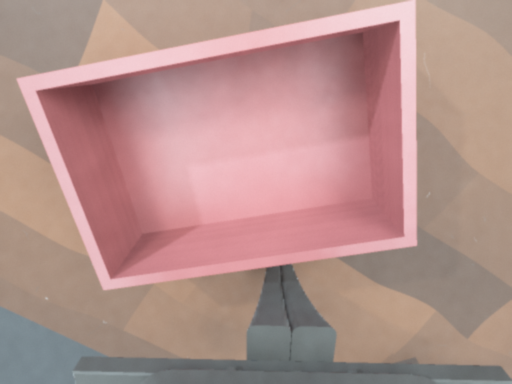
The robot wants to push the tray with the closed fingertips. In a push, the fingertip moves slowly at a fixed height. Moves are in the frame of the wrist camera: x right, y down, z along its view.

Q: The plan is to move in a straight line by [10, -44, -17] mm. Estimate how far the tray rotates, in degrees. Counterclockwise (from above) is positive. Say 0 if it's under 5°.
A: 23

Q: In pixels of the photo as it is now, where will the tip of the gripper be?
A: [305, 179]
